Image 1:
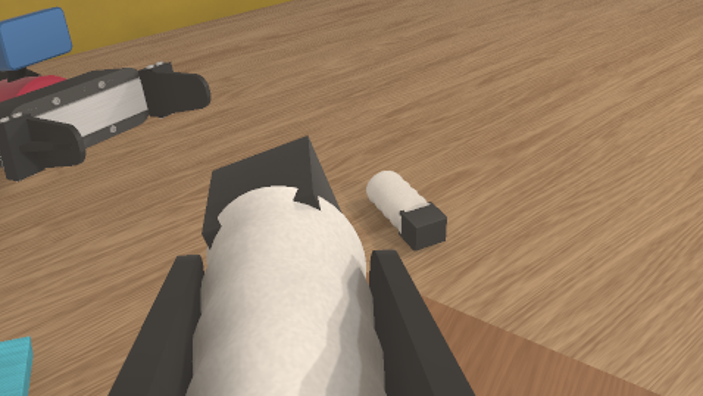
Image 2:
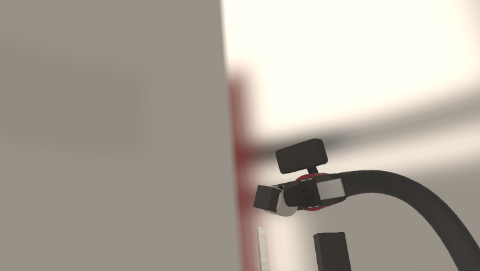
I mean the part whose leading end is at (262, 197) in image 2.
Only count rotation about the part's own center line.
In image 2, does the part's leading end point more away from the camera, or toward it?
toward

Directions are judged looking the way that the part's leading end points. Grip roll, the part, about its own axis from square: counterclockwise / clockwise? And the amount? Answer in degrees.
counterclockwise, 21 degrees
